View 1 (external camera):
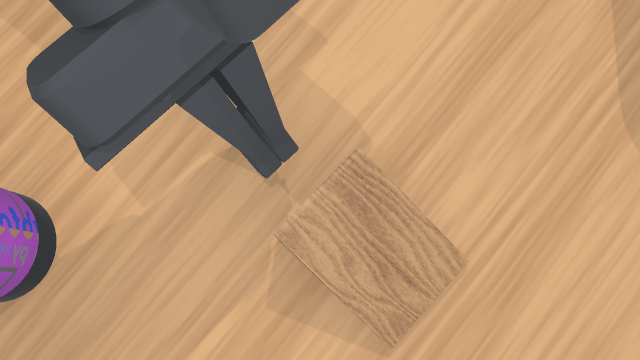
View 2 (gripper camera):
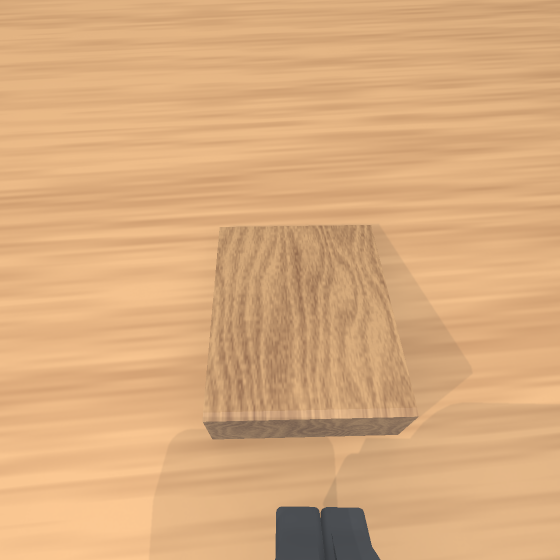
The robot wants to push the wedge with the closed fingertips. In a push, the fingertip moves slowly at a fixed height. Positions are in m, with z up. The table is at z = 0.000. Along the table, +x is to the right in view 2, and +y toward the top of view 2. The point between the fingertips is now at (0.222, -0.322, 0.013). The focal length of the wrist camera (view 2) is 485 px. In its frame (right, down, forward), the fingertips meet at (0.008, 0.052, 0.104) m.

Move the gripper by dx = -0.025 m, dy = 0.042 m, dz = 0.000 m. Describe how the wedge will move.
It slides, and turns clockwise by about 30° (seen from above).

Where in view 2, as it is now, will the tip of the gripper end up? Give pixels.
(216, 339)

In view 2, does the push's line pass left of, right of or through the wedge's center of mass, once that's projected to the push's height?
Left of it

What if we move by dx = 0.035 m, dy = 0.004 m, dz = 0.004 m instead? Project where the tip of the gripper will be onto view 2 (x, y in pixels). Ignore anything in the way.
(486, 501)

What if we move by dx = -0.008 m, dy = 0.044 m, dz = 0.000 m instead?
(280, 332)

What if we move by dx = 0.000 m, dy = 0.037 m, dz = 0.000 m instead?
(313, 358)
